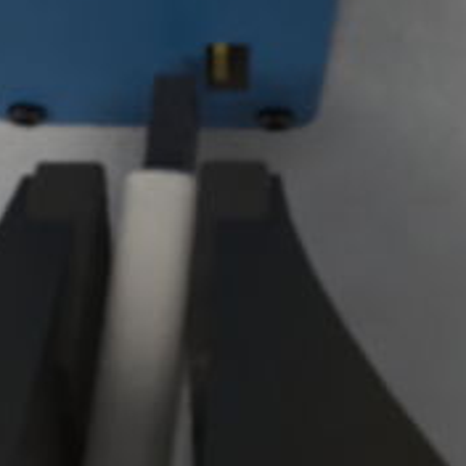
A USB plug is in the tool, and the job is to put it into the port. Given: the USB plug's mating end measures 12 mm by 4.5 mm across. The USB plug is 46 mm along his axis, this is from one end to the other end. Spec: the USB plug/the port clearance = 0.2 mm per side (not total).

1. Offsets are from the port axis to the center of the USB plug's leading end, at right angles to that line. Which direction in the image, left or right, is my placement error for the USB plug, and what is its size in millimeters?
Left, 5.4 mm
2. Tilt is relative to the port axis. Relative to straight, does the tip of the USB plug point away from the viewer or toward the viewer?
away
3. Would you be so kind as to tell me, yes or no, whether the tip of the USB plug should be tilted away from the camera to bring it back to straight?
No
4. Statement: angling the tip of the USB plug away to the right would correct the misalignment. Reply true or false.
false
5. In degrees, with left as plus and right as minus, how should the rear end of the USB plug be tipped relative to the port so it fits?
-3.8°
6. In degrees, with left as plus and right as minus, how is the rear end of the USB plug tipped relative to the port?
+3.8°
